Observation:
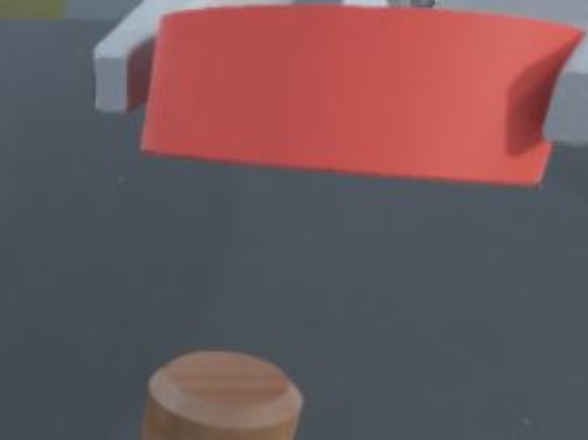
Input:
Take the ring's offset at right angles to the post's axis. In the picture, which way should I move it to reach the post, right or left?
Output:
left
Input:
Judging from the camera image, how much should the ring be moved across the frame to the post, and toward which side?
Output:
6.1 mm toward the left
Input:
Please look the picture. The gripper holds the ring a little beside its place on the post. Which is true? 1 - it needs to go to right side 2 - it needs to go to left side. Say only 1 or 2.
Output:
2
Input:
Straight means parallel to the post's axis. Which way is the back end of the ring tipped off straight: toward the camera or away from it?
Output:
The back end is tipped away from the camera.
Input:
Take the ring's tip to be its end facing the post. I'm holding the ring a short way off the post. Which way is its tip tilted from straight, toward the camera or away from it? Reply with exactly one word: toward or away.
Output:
toward
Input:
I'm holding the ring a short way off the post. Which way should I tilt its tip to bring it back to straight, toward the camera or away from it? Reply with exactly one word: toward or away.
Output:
away
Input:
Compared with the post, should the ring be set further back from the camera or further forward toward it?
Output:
Further forward
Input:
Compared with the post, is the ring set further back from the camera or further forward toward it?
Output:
Further back
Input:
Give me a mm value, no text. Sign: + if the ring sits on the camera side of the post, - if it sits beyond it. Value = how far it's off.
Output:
-11.8
